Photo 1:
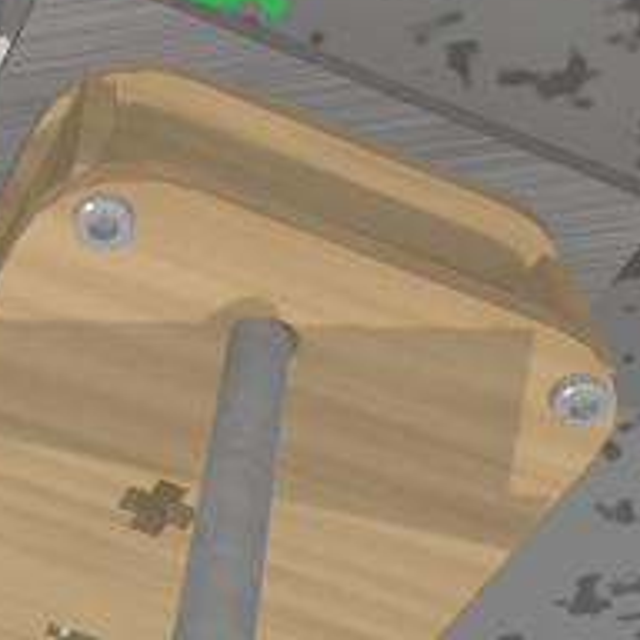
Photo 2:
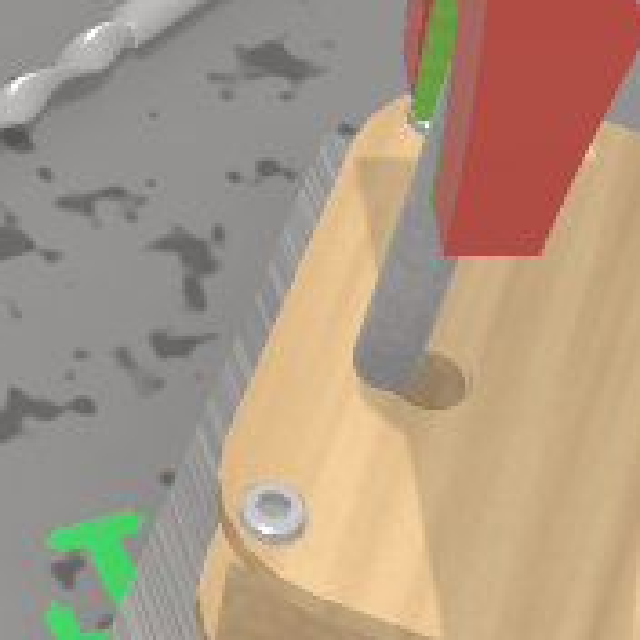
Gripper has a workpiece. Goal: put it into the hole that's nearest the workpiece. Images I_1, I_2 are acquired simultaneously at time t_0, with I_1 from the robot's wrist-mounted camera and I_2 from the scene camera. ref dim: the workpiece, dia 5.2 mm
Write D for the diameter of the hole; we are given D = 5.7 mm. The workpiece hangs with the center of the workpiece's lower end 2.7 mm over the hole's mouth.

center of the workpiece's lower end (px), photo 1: (259, 337)
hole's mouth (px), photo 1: (266, 347)
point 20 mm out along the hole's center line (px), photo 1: (288, 580)
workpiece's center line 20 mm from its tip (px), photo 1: (223, 576)
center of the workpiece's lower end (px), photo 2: (384, 362)
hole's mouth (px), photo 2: (429, 375)
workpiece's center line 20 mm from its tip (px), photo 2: (430, 232)
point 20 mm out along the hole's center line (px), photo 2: (466, 205)
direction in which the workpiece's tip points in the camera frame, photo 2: [0.00, 0.60, 0.80]
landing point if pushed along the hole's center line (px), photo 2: (380, 384)
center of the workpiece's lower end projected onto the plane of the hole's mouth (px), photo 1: (257, 312)

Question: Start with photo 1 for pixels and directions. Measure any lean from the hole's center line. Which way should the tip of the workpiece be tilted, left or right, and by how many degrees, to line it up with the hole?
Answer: Left, 11 degrees

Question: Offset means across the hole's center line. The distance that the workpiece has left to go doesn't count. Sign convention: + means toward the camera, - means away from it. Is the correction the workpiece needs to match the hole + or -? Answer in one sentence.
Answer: The correction is -.

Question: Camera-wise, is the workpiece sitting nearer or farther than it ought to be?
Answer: nearer

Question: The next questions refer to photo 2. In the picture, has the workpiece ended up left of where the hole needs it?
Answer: Yes

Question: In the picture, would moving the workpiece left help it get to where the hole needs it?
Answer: No
